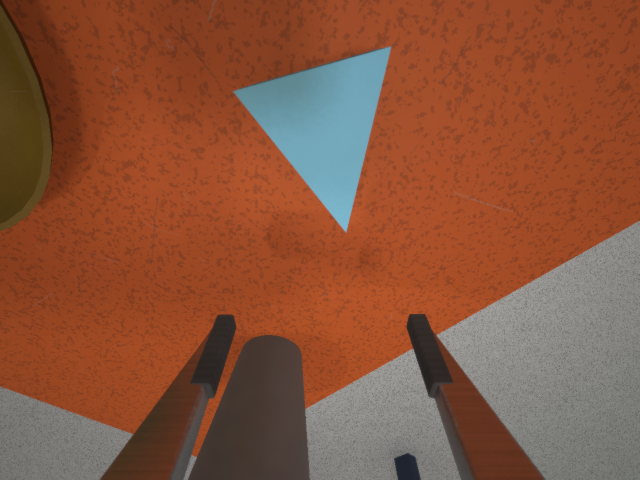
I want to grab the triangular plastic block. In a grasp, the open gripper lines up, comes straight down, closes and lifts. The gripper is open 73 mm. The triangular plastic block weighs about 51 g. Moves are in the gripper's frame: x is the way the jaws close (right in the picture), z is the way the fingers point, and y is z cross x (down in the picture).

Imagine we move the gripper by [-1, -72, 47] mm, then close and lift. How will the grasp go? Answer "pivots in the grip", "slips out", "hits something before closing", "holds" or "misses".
holds

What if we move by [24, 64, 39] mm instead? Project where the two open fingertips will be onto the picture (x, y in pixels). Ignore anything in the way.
[302, 343] and [413, 342]

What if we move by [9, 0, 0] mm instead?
[257, 320] and [429, 320]

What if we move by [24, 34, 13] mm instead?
[298, 348] and [437, 347]

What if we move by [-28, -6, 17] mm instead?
[184, 284] and [340, 283]

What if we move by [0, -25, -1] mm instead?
[223, 275] and [418, 275]

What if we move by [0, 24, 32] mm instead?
[255, 307] and [385, 306]
